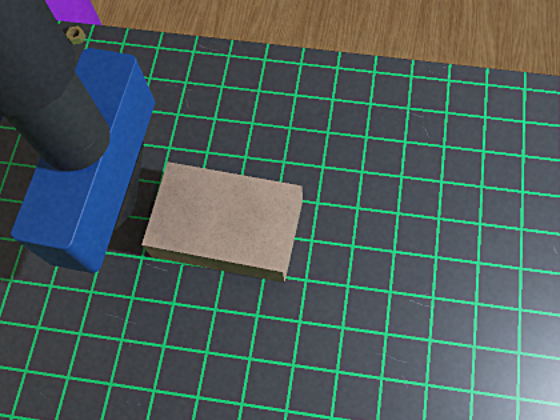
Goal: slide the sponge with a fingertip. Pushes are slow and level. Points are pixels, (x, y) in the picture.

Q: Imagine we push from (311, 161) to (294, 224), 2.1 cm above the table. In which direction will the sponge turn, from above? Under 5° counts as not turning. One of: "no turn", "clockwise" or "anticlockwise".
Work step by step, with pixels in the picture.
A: In the picture, it goes mostly down.
The center of mass is at (225, 222). Projected to the push's height, it's at (224, 218).
The push's line passes right of the center of mass.
Pushing down, right of the center of mass, turns it clockwise.
Answer: clockwise
